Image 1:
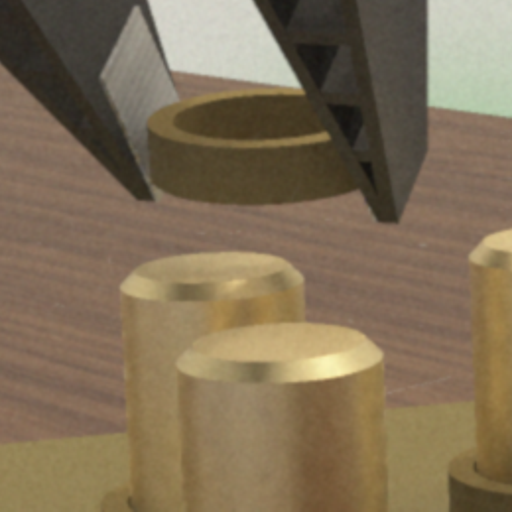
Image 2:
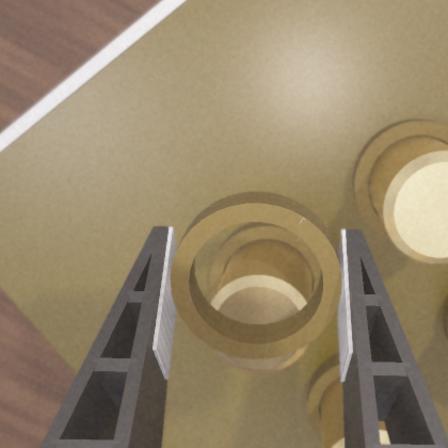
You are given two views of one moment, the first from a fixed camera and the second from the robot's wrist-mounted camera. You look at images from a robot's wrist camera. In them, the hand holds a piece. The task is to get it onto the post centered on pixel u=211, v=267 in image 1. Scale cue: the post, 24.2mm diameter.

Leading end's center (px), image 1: (267, 173)
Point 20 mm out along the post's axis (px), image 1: (204, 116)
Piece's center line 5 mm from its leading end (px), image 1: (266, 137)
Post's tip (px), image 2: (258, 328)
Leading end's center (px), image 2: (257, 268)
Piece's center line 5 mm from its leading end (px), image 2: (256, 279)
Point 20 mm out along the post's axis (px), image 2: (250, 371)
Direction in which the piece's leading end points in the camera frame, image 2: [0.01, -0.39, 0.92]
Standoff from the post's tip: 9.6 mm
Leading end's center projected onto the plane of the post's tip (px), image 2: (261, 255)
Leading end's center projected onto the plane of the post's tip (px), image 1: (271, 242)
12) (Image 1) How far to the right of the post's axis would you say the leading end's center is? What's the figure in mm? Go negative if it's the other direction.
8.2
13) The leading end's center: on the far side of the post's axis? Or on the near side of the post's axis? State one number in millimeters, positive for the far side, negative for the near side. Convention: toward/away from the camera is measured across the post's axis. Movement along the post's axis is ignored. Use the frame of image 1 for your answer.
15.3
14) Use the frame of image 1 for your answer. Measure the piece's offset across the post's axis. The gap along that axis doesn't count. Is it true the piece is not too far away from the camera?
No
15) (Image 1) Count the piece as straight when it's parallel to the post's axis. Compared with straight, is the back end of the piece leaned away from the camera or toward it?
Toward the camera
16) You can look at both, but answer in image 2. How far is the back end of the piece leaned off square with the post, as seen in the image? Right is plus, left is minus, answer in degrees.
4°
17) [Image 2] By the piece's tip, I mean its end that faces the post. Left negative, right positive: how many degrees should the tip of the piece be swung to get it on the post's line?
4°
